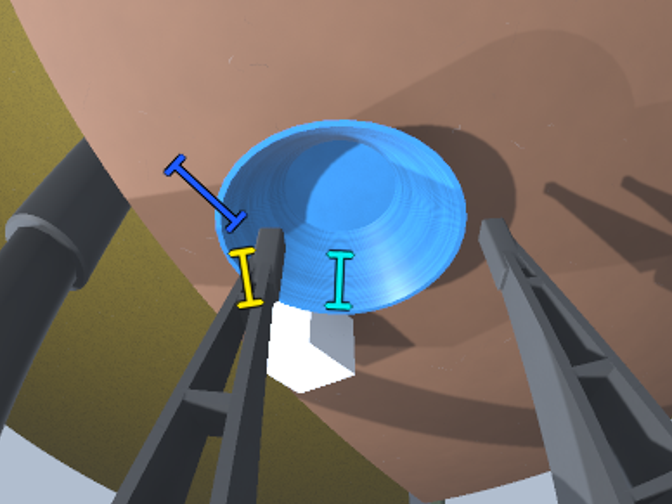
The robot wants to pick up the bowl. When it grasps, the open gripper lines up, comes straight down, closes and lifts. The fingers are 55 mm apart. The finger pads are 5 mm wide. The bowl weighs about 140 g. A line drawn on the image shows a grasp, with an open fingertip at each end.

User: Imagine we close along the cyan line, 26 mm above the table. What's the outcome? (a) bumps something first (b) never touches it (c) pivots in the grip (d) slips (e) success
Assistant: c
